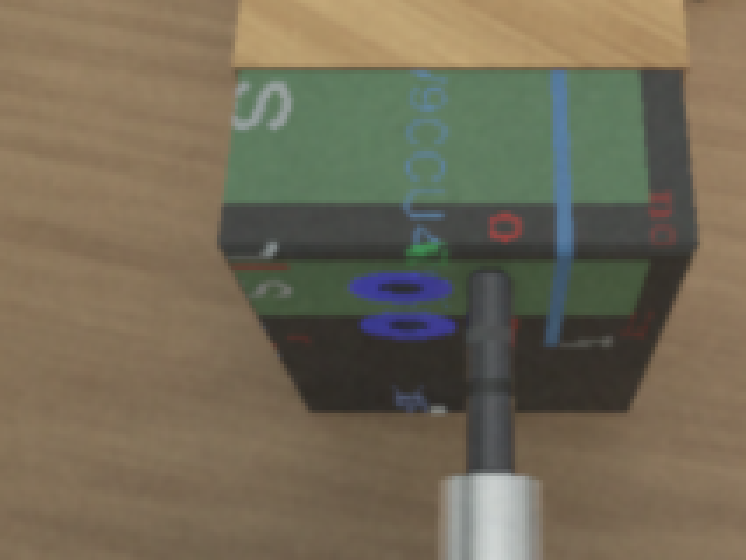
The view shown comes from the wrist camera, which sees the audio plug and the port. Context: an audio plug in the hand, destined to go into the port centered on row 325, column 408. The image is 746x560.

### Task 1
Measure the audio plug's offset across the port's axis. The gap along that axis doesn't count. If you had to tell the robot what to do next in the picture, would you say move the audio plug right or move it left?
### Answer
I'd say move it left.
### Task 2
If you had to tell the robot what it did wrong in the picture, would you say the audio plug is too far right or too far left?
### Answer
I'd say it's too far right.
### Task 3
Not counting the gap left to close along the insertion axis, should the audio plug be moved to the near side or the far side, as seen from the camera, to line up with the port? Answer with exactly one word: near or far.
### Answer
far
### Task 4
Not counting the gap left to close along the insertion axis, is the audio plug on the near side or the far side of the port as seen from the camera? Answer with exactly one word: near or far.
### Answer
near
